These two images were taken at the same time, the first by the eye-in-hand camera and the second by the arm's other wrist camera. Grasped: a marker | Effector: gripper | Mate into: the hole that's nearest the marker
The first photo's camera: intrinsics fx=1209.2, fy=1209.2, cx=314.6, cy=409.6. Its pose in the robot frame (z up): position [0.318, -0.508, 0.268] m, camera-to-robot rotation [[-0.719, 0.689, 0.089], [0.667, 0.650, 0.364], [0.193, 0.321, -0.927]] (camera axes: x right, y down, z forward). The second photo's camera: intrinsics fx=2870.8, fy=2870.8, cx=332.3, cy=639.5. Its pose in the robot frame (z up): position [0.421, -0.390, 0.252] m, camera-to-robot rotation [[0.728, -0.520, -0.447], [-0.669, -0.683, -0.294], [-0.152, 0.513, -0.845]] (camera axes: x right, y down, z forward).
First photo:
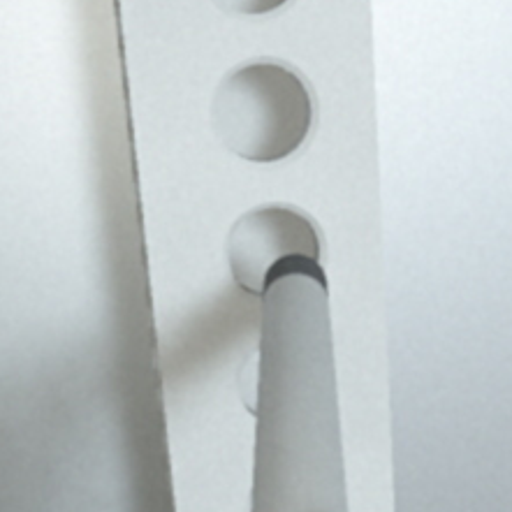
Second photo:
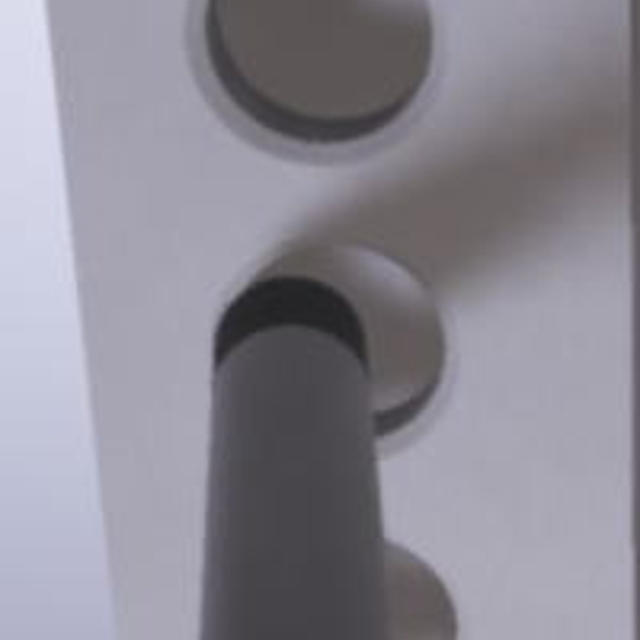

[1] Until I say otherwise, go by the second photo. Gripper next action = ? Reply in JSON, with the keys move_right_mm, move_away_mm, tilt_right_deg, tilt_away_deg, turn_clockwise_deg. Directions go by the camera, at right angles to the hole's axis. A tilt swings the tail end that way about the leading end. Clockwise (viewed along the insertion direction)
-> {"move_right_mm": 3.8, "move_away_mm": 3.0, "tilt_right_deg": -7, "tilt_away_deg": 9, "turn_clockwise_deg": 0}
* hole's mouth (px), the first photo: (275, 255)
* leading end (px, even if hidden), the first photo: (295, 283)
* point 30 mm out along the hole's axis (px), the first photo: (302, 289)
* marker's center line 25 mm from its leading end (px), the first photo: (296, 329)
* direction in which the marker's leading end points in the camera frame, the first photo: [-0.02, -0.43, 0.90]
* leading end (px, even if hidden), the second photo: (290, 345)
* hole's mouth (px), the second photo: (335, 352)
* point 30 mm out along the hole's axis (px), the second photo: (276, 519)
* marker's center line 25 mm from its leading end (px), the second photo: (292, 455)
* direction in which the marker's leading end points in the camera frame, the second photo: [-0.02, -0.43, 0.90]
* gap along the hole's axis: 8 mm
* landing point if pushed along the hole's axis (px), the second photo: (304, 307)
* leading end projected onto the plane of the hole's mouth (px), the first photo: (288, 274)

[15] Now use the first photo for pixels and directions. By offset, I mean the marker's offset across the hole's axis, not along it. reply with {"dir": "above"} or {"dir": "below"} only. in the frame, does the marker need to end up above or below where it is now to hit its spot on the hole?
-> {"dir": "above"}

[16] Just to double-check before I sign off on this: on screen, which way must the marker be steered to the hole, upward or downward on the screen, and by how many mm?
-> Upward, 4 mm
